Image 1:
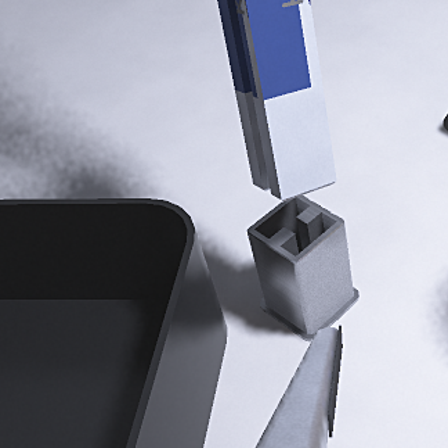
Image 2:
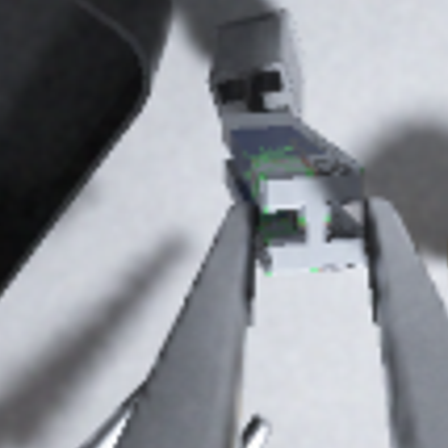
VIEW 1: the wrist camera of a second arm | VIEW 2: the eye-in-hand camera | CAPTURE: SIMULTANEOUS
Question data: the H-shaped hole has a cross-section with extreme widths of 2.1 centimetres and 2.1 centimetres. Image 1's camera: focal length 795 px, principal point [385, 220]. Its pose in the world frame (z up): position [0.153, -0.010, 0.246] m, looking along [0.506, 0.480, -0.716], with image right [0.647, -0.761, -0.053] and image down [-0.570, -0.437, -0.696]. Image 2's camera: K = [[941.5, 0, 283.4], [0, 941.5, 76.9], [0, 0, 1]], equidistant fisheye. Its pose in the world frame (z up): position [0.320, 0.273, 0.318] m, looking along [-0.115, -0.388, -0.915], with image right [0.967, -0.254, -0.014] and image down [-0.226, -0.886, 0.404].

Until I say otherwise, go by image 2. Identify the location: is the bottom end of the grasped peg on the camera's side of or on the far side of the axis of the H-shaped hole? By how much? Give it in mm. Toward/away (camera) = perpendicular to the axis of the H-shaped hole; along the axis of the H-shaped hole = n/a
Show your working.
Image 2: tip at [255, 146], H-shaped hole at [255, 104]
Image 1: tip at [295, 185], H-shaped hole at [295, 225]
Let g be the gap along the axis, d the offset away from image 2's camera, and s the offset to the right in image 2
s ≈ 1.3 mm
In image 2 it looks 12.6 mm out along the axis: 0.43 g + 0.9 d = 12.6
In image 1 it looks 13.0 mm out along the axis: 0.7 g - 0.68 d + 0.21 s = 13.0
Solving: g = 21.7 mm, d = 3.6 mm
Answer: 3.6 mm to the far side

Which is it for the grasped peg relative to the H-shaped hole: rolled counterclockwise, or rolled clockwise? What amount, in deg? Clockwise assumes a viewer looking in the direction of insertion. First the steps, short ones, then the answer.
Across its tip, its midline runs from [226, 148] to [285, 144]
Matched to the H-shaped hole, that would run from [227, 155] to [284, 137]
So it's rolled about 13° clockwise
Answer: 13 deg clockwise

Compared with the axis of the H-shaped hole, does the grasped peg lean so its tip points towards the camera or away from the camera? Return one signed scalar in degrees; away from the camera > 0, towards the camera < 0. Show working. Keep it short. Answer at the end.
Tip at [255, 146]
50 mm back along its center line: [278, 175]
If it were straight, that would be at [248, 237]
The difference has a component of 57.3 px towards the camera
At about 3.32 px/mm, that's 57.3 / 3.32 = 17.3 mm
Its tail end leans asin(17.3 / 50) = 20° that way, so its tip points away from the camera
Answer: +20

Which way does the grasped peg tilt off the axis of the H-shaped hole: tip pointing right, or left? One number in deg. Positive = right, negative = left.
-7
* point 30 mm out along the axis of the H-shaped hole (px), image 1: [283, 162]
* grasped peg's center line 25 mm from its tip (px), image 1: [282, 114]
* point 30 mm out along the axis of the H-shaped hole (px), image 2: [251, 148]
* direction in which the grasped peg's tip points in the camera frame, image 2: [-0.14, -0.07, 0.99]
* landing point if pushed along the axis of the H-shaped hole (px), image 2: [258, 115]
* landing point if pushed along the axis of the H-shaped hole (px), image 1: [303, 230]

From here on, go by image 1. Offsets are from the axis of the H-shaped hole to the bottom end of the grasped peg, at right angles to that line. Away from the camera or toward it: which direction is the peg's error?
Toward the camera.

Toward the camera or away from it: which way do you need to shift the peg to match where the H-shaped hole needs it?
Away
